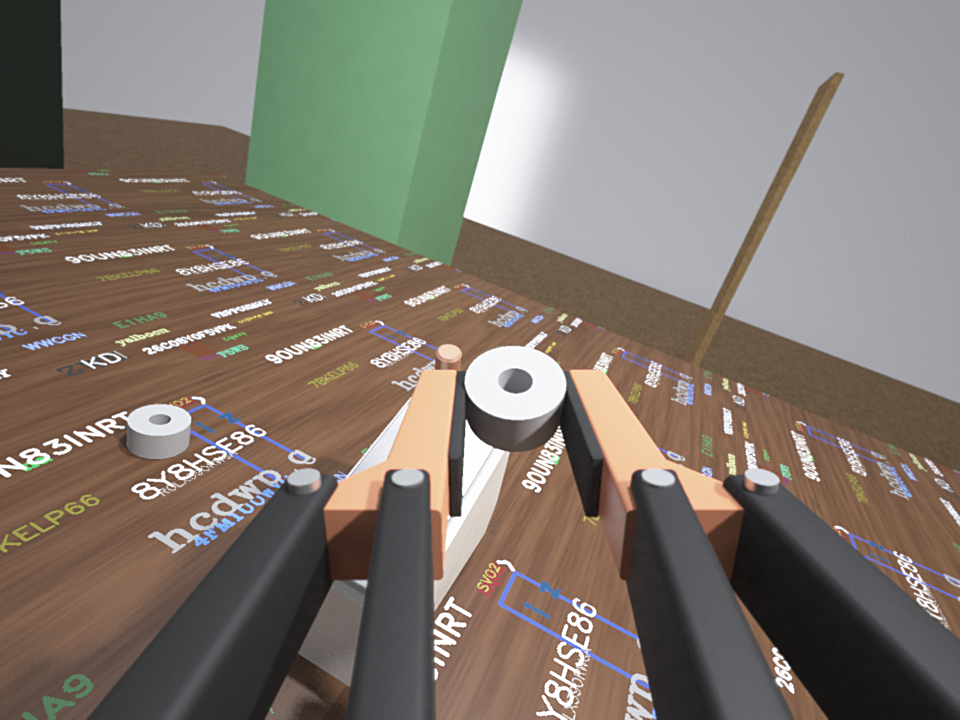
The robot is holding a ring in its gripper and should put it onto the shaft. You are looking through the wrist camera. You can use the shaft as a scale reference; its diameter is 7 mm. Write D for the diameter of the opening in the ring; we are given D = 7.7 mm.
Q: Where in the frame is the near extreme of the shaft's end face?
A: [447, 358]
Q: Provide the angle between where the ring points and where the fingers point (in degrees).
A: 65.8°
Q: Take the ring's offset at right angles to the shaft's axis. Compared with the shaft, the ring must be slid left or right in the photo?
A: Left
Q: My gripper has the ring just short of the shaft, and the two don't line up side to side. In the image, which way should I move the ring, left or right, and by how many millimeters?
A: Left, 18.3 mm
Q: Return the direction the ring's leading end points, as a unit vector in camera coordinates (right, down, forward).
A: [0.00, 0.71, 0.70]
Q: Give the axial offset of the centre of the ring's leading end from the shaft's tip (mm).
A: 7.5 mm
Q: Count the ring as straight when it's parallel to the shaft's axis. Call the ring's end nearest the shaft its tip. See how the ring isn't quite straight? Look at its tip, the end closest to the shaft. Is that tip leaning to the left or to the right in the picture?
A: Right
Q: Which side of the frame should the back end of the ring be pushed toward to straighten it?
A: Right
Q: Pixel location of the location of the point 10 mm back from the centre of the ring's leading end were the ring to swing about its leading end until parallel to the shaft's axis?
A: [520, 386]
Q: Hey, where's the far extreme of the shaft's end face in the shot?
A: [450, 344]
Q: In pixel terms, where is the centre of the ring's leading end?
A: [513, 414]
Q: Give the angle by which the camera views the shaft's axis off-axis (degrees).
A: 44.6°
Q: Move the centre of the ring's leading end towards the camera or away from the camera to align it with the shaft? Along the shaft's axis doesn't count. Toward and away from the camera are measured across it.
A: Away
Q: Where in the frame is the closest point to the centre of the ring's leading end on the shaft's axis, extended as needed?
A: [450, 331]
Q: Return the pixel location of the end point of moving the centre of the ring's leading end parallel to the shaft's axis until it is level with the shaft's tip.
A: [508, 433]
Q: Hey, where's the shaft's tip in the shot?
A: [448, 351]
